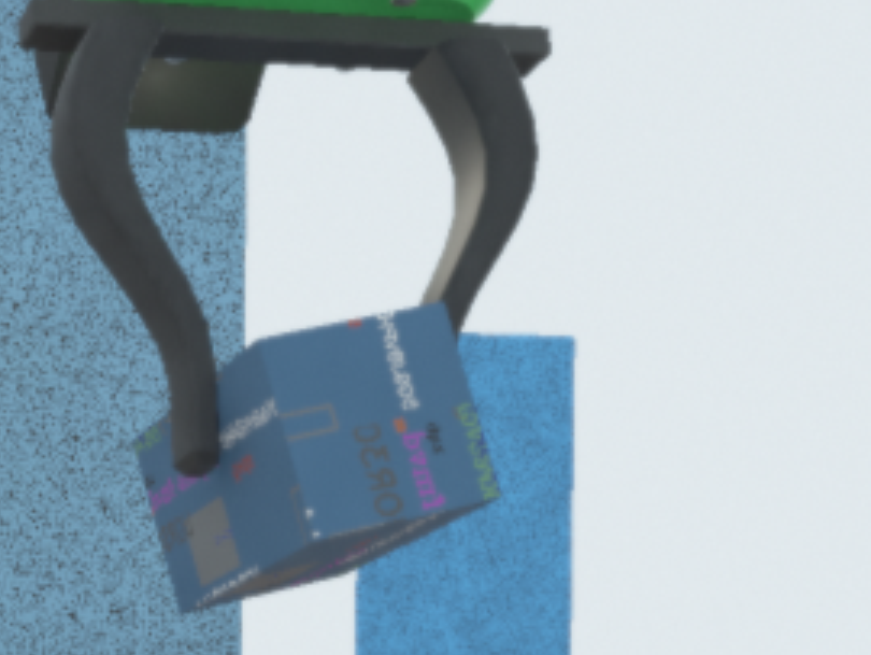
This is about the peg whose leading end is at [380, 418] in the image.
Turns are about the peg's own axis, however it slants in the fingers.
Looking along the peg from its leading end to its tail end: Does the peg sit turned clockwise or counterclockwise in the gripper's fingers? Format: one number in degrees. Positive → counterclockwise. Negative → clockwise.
13.2
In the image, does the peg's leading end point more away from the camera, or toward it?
toward
